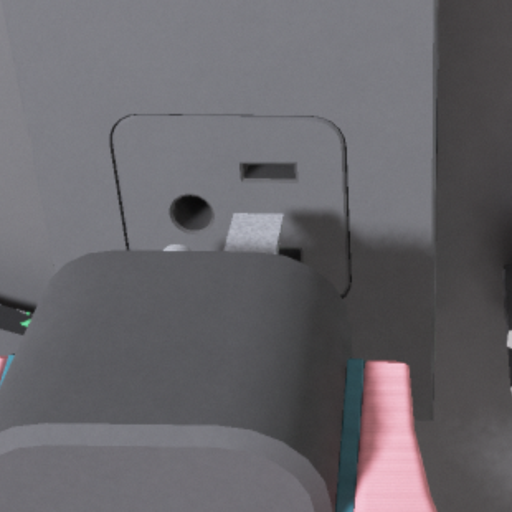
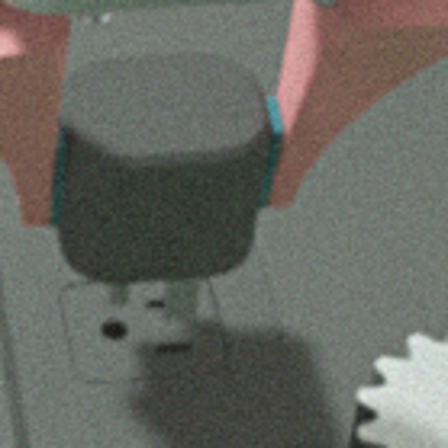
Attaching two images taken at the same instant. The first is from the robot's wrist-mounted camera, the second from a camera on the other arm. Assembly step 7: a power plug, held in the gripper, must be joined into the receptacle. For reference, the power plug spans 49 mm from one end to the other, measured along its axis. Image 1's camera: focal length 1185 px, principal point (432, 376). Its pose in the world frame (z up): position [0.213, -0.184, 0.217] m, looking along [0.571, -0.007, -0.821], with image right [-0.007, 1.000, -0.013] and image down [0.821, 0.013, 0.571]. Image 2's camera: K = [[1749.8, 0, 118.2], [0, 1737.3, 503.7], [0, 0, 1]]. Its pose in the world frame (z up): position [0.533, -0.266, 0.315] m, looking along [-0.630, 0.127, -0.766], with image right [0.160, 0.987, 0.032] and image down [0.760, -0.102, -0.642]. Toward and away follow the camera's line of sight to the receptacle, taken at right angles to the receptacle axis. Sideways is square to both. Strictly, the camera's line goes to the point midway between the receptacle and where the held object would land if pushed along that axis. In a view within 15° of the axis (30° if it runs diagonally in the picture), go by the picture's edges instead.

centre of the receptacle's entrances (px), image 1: (234, 214)
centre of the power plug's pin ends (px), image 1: (224, 258)
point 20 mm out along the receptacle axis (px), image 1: (210, 289)
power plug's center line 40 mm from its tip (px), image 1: (167, 471)
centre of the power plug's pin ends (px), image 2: (147, 296)
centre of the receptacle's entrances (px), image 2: (144, 327)
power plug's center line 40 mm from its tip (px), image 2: (160, 143)
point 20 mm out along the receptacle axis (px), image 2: (148, 251)
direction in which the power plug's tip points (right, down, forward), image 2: [-0.04, 0.58, 0.81]
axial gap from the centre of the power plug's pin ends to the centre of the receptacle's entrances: 9.6 mm
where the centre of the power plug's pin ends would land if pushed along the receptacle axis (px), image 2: (145, 331)
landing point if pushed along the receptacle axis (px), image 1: (235, 223)

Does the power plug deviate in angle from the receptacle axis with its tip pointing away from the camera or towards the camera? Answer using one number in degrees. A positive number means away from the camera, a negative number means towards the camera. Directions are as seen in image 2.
5

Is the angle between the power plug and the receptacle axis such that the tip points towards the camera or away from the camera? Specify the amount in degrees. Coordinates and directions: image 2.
away, 5°

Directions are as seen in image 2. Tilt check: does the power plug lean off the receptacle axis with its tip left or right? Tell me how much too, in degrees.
left, 1°

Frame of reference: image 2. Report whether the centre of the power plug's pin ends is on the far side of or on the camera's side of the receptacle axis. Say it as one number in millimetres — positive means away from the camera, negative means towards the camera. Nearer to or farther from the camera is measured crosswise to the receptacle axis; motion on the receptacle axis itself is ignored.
-1.3
